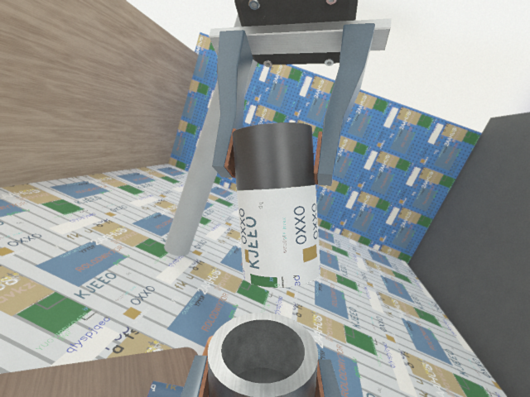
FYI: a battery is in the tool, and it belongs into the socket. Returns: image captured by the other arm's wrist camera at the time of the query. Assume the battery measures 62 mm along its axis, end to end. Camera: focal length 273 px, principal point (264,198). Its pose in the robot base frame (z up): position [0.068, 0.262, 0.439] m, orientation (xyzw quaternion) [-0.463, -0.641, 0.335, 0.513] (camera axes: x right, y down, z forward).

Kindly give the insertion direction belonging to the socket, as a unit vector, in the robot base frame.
[0.02, 0.33, -0.95]
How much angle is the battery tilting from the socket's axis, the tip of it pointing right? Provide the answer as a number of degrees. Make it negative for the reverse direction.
6
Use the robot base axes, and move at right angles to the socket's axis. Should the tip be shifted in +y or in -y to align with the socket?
-y
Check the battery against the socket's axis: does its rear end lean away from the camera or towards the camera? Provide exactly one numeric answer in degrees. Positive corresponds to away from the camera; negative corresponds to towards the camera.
9
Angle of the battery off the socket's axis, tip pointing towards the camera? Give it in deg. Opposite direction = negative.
9
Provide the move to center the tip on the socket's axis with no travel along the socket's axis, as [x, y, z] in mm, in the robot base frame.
[13.5, -6.5, -1.9]
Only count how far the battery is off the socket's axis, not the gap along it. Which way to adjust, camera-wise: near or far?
Near.
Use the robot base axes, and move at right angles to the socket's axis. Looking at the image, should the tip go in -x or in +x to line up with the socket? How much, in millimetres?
13.5 mm +x
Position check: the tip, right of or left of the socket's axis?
Right
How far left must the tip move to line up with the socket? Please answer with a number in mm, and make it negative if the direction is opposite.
6.7
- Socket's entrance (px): (263,346)
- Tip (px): (281,273)
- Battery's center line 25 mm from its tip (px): (277,215)
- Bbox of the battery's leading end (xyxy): [243, 261, 320, 288]
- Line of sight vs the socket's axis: 48°
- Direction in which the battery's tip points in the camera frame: [0.07, 0.99, 0.07]
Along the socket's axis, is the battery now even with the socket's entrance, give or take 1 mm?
No
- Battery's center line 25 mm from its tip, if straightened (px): (284,217)
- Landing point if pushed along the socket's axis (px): (279,325)
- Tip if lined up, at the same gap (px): (264,289)
